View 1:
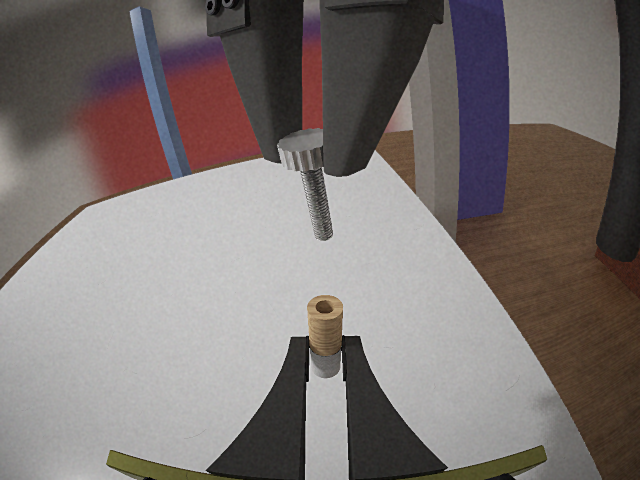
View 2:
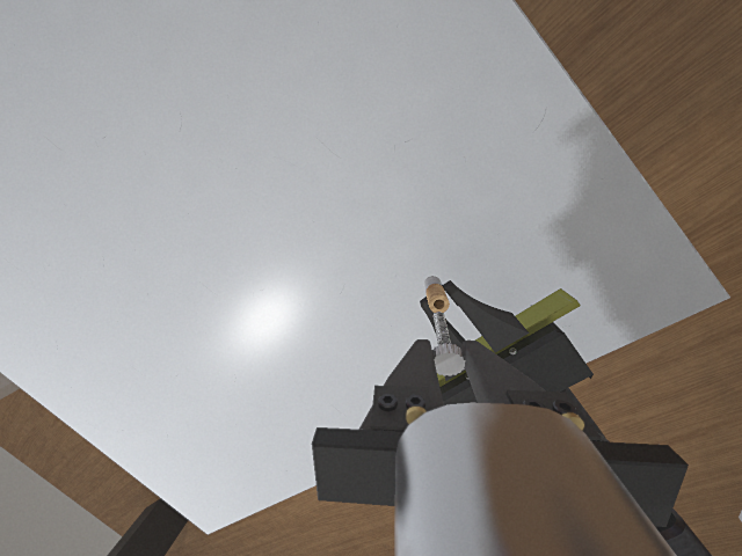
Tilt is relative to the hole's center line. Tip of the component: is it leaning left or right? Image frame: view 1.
Right.

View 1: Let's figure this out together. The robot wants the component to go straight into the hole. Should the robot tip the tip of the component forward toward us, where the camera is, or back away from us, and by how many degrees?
Forward toward us, 10 degrees.

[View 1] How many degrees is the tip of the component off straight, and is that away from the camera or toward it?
10°, away from the camera

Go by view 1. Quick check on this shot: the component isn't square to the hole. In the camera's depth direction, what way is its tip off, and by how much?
Away from the camera, 10°

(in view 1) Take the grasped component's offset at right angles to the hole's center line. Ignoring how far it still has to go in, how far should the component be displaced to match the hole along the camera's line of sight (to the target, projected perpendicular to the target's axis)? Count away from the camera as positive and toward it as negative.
-6.0 mm
